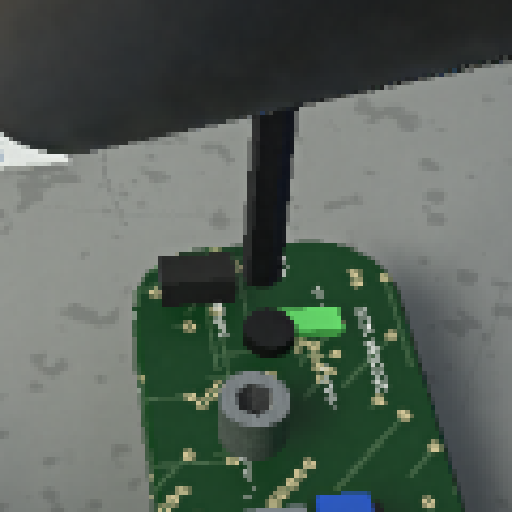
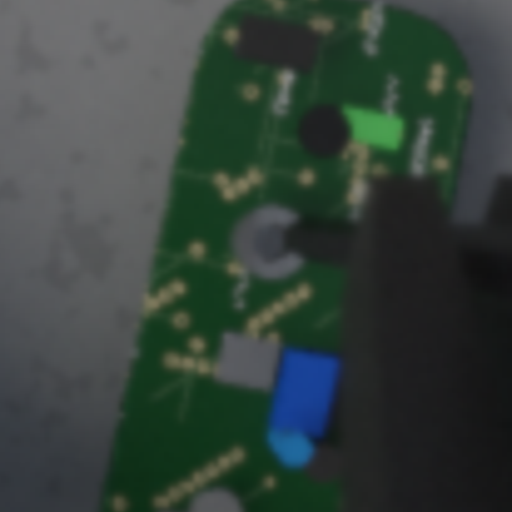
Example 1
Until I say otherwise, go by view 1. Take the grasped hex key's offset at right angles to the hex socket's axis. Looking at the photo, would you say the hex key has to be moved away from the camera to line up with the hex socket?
No
